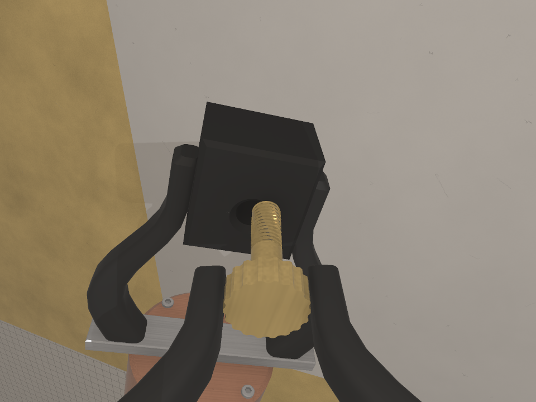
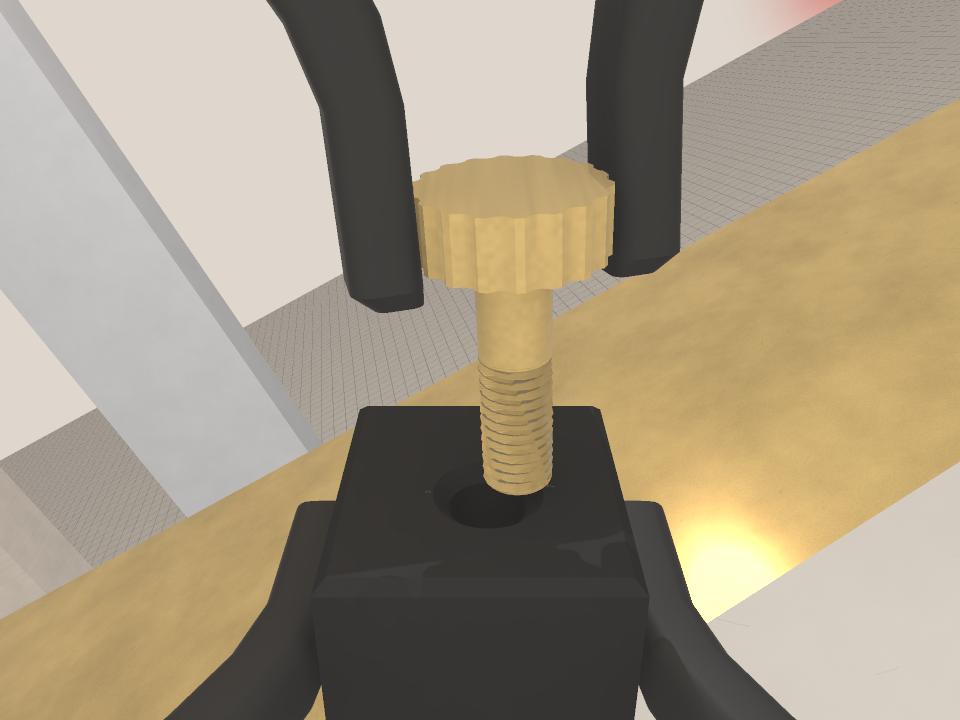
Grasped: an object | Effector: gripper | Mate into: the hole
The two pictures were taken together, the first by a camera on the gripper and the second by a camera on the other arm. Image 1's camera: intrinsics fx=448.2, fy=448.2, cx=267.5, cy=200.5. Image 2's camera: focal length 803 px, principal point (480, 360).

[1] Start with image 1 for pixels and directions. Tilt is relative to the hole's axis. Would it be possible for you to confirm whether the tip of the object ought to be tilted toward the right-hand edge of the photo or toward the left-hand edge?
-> It ought to be tilted toward the left-hand edge.

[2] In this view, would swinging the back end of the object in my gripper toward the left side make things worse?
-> Yes

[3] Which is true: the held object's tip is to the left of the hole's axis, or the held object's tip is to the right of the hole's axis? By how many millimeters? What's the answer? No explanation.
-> right, 4.1 mm

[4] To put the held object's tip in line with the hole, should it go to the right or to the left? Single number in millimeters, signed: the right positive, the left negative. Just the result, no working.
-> -4.1

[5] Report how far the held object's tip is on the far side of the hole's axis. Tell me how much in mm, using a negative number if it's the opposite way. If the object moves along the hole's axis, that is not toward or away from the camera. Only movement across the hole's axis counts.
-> -1.8

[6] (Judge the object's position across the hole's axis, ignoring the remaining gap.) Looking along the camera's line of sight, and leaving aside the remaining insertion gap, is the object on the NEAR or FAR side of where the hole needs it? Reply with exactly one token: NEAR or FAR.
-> NEAR

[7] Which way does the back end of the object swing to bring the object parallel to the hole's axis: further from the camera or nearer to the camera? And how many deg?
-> nearer, 2°
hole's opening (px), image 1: (251, 216)
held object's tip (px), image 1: (266, 211)
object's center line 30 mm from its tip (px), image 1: (266, 296)
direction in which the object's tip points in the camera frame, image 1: [-0.01, -0.61, 0.79]
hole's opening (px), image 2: (488, 493)
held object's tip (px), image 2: (518, 474)
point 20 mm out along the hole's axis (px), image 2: (489, 329)
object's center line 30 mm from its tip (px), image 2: (511, 224)
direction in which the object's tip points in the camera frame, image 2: [0.04, 0.87, 0.49]
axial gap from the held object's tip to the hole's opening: 0.4 mm
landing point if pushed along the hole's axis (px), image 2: (517, 477)
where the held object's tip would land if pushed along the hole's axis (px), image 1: (266, 210)

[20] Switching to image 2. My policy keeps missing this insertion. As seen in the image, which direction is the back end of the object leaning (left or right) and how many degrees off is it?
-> Left, 2 degrees
